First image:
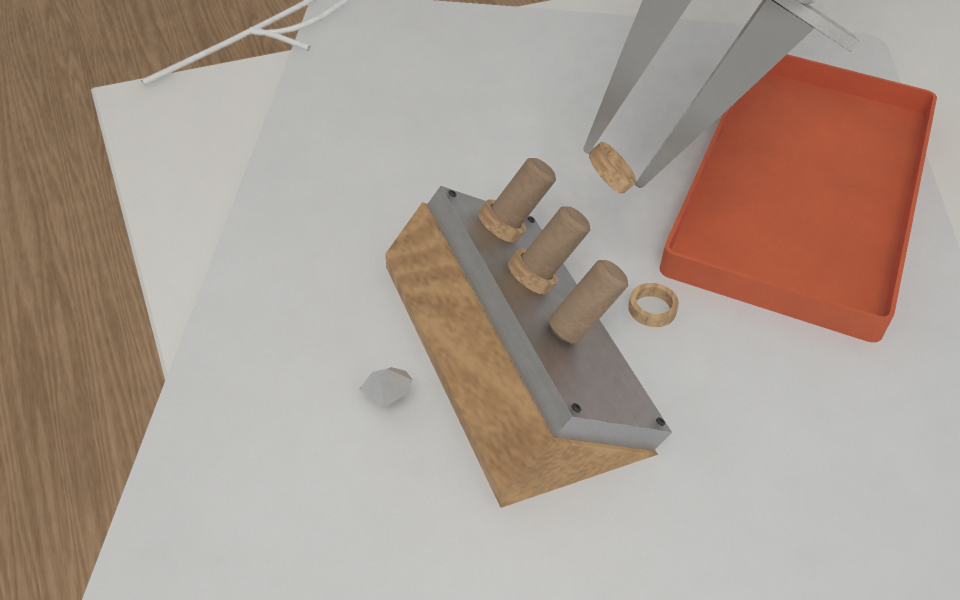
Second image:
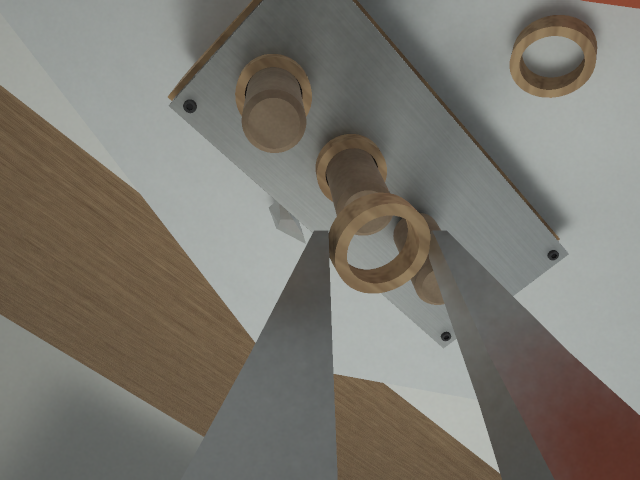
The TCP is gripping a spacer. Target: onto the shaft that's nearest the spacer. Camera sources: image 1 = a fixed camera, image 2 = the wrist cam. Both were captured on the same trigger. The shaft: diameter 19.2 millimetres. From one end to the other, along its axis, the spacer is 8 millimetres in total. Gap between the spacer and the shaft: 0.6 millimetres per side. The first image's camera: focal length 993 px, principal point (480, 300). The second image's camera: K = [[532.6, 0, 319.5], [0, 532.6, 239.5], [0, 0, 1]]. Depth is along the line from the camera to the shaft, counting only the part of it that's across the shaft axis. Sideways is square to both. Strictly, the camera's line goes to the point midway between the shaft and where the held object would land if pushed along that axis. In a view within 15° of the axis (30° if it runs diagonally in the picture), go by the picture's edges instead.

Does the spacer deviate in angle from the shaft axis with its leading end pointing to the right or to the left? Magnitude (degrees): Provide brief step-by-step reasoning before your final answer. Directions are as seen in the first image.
Leading end at (606, 172)
10 mm back along its center line: (621, 159)
If it were straight, that would be at (619, 157)
The difference has a component of 3.8 px to the right
At about 2.03 px/mm, that's 3.8 / 2.03 = 1.9 mm
Its back end leans asin(1.9 / 10) = 11° that way, so its leading end points to the left
=> Left, 11°

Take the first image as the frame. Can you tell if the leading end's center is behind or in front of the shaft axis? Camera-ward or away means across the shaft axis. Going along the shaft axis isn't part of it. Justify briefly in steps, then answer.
The first image: leading end at (606, 172), shaft at (577, 216)
The second image: leading end at (373, 237), shaft at (366, 212)
Let g be the gap along the axis, d the offset away from the first image's camera, and s the offset to the right in the first image
s ≈ -2.5 mm
In the first image it looks 25.8 mm out along the axis: 0.95 g + 0.32 d = 25.8
In the second image it looks 7.3 mm out along the axis: 0.44 g - 0.82 d + 0.37 s = 7.3
Solving: g = 25.9 mm, d = 3.8 mm
=> Behind

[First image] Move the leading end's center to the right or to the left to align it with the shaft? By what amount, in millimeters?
Right, 2.5 mm

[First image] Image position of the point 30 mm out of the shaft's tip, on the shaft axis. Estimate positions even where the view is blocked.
(614, 171)

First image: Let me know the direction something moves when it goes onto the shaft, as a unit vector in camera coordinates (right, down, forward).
[-0.56, 0.70, 0.44]

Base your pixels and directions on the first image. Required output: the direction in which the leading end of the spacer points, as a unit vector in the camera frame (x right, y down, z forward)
[-0.69, 0.57, 0.43]

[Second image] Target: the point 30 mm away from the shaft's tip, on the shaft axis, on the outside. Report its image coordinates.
(383, 257)

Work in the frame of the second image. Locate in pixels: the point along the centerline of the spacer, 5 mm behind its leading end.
(380, 245)

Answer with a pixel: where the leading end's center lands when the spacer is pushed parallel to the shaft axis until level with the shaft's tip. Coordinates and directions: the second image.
(360, 200)

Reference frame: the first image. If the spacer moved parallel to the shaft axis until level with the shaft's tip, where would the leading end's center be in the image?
(575, 211)
